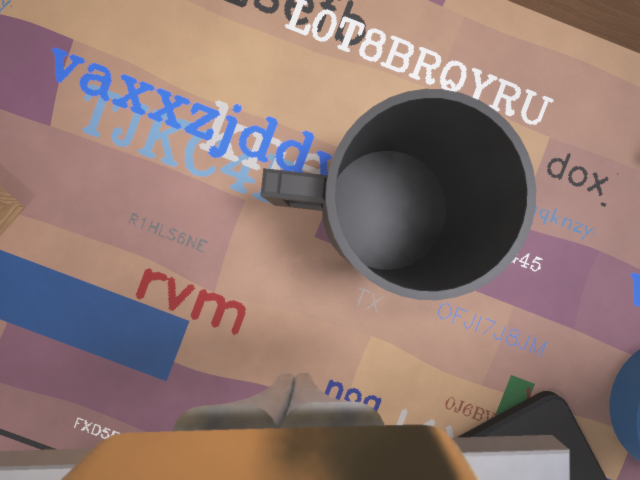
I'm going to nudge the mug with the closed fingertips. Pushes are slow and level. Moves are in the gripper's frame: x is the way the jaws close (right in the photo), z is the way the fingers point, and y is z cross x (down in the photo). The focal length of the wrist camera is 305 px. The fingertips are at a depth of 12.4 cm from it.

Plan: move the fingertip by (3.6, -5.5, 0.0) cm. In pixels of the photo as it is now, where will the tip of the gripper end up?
(381, 244)

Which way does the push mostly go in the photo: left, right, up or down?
up

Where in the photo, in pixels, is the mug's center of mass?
(388, 205)

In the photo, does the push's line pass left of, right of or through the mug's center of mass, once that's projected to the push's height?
Through it

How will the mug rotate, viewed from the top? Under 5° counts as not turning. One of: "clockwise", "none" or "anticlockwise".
none
